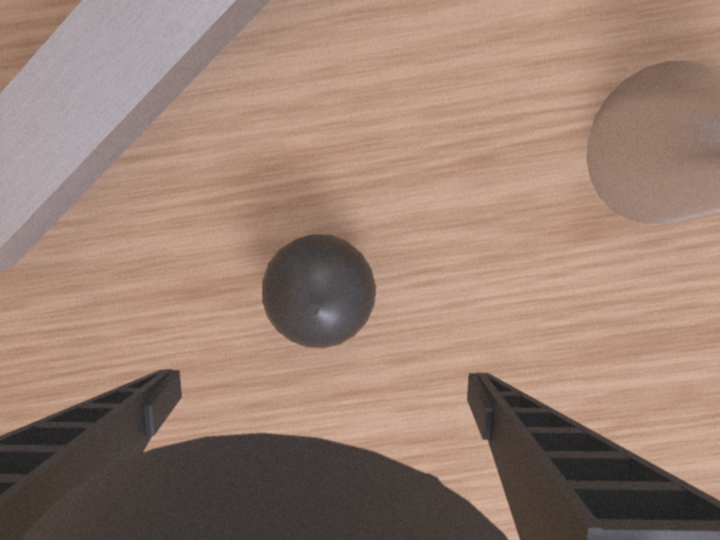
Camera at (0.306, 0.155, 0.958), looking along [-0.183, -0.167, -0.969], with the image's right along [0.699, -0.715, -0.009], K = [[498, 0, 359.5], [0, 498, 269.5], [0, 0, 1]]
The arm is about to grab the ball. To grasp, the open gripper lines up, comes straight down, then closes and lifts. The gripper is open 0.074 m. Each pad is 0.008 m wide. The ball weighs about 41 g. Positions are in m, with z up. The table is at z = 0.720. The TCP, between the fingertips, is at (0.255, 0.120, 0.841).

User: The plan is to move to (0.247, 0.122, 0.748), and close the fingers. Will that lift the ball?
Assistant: Yes

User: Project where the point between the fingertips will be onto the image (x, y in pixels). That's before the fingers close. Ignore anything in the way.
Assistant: (324, 295)

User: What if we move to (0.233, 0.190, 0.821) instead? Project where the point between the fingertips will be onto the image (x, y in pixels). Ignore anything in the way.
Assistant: (94, 245)

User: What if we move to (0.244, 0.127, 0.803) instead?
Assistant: (294, 340)

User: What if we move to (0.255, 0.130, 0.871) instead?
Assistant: (274, 425)

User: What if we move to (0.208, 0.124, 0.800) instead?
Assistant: (235, 410)

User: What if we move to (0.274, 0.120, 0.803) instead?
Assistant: (373, 292)

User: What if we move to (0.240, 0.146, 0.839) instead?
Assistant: (212, 356)

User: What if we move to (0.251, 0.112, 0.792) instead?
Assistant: (344, 343)

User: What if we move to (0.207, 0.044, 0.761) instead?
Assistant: (386, 477)
